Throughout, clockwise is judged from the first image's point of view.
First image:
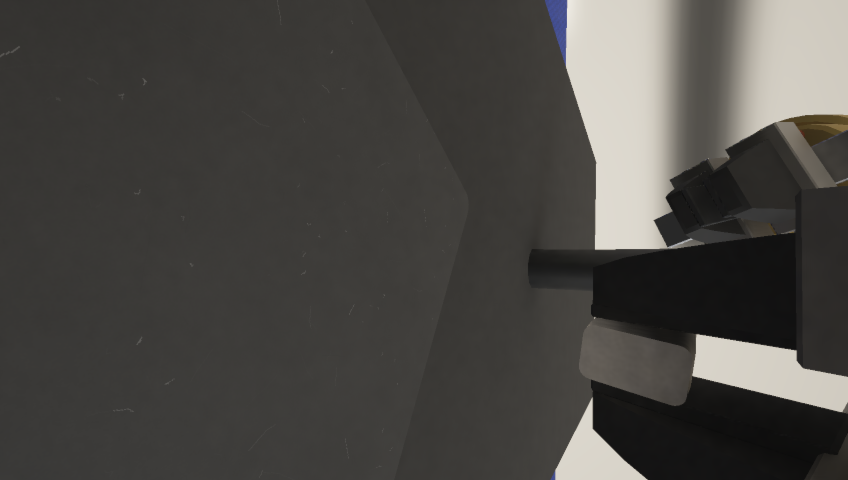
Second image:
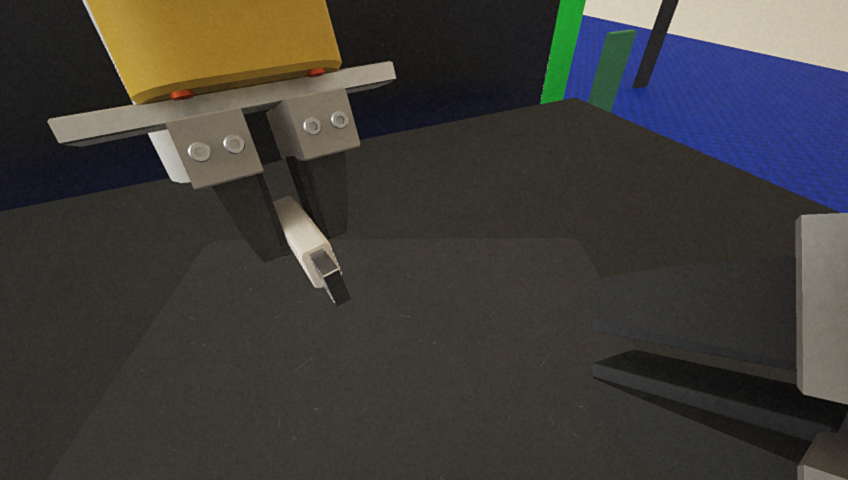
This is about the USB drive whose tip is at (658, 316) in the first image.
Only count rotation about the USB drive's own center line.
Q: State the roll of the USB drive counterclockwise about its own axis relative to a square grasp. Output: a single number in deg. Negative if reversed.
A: -7
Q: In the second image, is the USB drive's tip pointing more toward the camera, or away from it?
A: toward
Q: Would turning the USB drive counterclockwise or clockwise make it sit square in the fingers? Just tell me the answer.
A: counterclockwise
